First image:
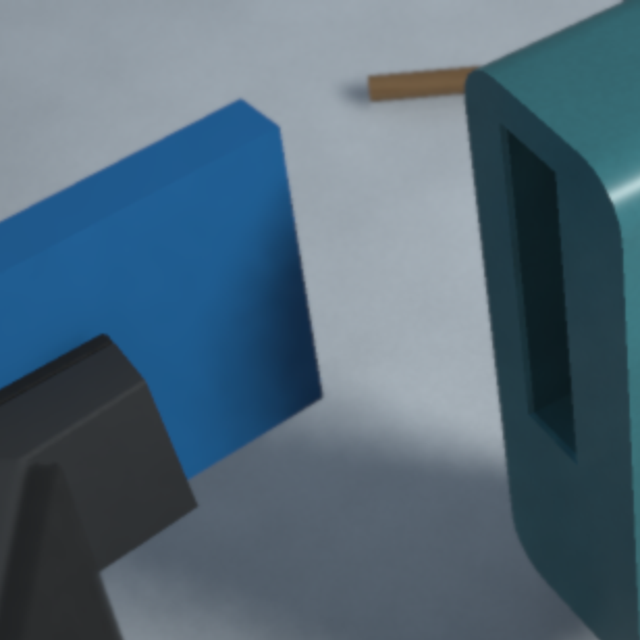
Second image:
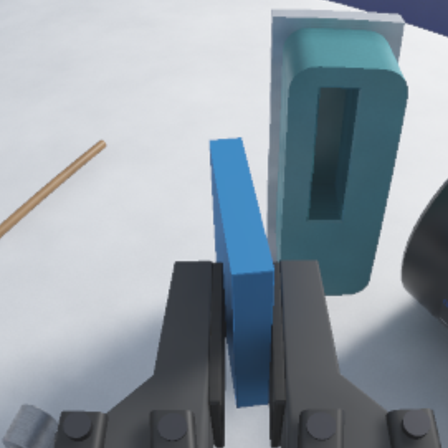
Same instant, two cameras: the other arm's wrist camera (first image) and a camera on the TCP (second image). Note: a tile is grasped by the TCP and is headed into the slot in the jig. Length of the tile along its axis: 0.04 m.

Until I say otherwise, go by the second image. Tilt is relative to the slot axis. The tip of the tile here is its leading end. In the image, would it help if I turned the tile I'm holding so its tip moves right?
Yes
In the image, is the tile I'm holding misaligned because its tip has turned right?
No
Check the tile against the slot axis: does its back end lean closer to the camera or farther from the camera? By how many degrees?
1 deg closer
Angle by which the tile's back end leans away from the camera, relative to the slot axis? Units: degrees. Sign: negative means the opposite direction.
-1
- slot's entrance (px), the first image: (540, 304)
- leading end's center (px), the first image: (285, 256)
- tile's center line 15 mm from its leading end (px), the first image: (176, 317)
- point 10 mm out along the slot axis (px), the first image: (464, 343)
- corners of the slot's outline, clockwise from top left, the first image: (502, 128), (553, 174), (574, 459), (530, 414)
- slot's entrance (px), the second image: (332, 160)
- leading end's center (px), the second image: (227, 210)
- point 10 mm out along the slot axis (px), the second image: (337, 185)
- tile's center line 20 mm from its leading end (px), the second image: (238, 271)
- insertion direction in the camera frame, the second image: [-0.01, -0.78, 0.63]
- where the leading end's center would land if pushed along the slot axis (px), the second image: (228, 165)
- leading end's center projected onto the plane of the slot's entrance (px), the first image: (416, 193)
